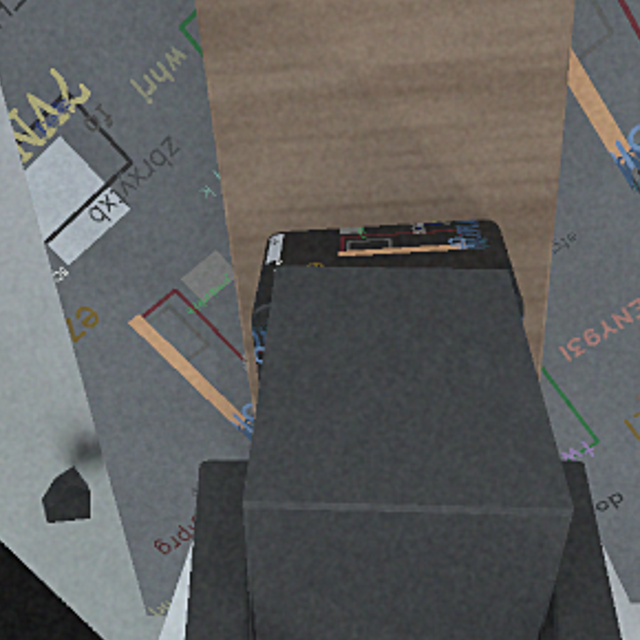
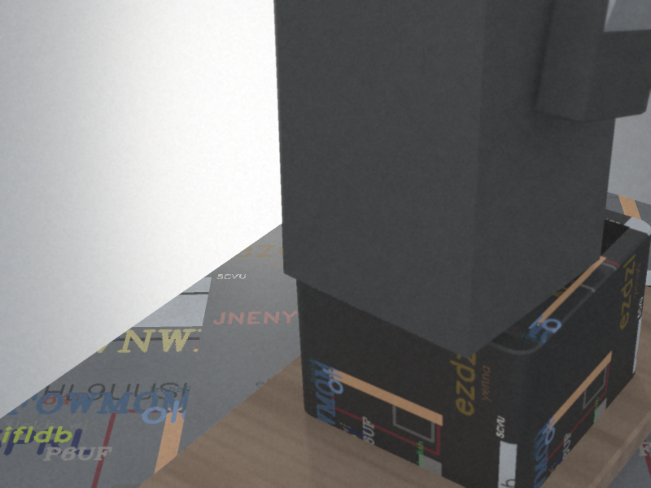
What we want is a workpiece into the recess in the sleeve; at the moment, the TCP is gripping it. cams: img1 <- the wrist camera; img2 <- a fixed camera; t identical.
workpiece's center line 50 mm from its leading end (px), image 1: (395, 582)
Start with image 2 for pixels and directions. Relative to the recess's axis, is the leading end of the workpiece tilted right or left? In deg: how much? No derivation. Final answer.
left, 1.1°
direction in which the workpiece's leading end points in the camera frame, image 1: [0.04, -0.66, 0.75]
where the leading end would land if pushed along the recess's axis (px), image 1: (385, 361)
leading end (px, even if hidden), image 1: (385, 364)
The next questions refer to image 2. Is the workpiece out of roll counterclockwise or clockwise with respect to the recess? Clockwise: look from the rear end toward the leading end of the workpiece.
clockwise
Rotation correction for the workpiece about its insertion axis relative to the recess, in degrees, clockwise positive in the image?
-4.6
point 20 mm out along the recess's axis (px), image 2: (478, 134)
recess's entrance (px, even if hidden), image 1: (388, 414)
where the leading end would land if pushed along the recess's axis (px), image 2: (442, 274)
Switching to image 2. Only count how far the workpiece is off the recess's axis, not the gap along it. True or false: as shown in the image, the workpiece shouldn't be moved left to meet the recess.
True
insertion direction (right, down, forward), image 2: [0.04, 0.85, 0.53]
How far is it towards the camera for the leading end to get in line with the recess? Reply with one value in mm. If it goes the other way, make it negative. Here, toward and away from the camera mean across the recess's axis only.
-9.3
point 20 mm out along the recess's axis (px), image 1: (392, 484)
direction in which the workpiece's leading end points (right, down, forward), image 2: [0.02, 0.86, 0.50]
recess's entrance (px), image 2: (475, 243)
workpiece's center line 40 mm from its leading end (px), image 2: (451, 27)
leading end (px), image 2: (442, 269)
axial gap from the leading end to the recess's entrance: 1.0 mm
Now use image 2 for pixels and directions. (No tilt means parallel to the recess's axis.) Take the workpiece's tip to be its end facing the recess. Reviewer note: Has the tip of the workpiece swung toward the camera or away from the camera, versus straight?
The tip has swung 2.2° toward the camera.
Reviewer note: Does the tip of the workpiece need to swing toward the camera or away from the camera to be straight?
The tip needs to swing 2.2° away from the camera.
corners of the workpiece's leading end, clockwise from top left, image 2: (288, 275), (423, 197), (594, 262), (466, 358)
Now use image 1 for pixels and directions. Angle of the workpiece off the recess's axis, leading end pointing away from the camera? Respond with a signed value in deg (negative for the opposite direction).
-2.4
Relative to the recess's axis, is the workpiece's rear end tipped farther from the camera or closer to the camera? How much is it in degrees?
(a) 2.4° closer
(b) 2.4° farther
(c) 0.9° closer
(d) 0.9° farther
b
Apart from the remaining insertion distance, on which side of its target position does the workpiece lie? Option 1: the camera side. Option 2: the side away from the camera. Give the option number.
1
